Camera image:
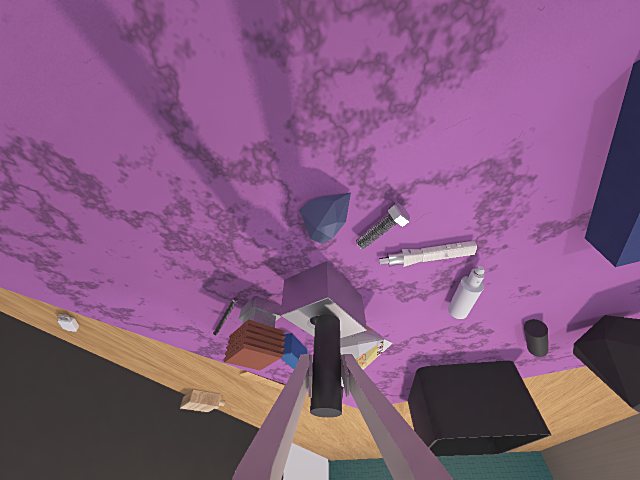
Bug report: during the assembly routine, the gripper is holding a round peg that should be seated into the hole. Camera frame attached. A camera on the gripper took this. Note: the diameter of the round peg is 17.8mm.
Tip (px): (327, 321)
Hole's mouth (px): (322, 323)
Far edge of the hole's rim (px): (322, 328)
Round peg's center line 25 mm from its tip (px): (326, 356)
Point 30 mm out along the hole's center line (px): (323, 366)
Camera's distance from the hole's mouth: 19.7 cm
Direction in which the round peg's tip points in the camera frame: [0.04, -0.67, 0.74]
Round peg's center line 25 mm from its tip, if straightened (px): (328, 357)
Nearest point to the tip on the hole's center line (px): (322, 324)
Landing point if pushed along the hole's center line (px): (327, 320)

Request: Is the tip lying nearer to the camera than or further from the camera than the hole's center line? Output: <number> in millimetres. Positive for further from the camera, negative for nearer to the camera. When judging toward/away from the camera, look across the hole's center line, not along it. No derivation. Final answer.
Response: -3.9

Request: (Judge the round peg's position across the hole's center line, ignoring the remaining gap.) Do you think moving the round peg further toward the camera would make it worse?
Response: Yes

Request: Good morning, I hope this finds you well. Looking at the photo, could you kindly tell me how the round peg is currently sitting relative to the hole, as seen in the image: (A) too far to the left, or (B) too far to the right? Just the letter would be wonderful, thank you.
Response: B

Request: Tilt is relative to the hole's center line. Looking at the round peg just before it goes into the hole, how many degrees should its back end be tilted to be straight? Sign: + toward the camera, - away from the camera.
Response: -3°

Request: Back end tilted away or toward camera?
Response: toward

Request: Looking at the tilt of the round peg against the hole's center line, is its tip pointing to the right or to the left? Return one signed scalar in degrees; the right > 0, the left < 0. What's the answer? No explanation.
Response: 3

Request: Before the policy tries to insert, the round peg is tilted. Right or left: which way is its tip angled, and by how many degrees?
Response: Right, 3 degrees
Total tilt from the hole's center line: 4°
